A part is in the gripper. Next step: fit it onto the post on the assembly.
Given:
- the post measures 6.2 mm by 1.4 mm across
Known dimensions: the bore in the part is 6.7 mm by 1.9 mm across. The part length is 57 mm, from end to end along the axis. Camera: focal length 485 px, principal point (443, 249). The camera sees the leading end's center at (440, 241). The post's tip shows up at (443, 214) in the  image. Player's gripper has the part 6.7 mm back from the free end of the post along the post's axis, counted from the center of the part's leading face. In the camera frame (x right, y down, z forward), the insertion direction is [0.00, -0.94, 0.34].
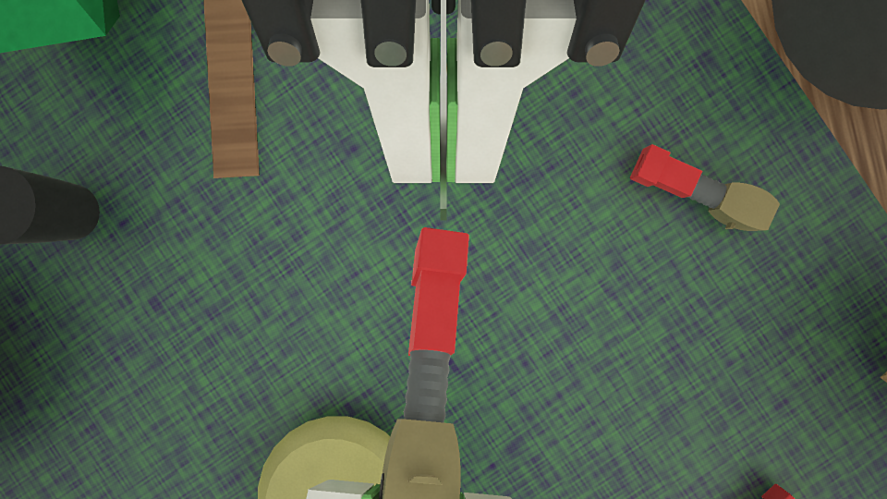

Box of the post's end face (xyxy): [440, 208, 446, 220]
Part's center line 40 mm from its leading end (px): (421, 447)
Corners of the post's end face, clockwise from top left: (440, 208), (446, 208), (446, 220), (440, 220)
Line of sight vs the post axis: 66°
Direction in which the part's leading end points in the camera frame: [0.09, -0.94, 0.34]
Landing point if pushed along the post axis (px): (440, 212)
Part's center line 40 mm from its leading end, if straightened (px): (440, 448)
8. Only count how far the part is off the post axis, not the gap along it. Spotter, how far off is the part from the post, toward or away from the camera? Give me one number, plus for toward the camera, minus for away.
+1.0 mm
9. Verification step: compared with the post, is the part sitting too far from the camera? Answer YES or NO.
NO
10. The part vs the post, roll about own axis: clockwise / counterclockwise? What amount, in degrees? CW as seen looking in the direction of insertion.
Clockwise, 9°
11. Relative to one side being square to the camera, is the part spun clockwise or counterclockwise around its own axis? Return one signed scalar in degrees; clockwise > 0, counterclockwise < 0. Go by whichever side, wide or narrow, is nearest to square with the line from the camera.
7
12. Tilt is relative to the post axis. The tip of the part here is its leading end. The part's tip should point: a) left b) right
a
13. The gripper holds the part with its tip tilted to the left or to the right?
The tip is tilted to the right.
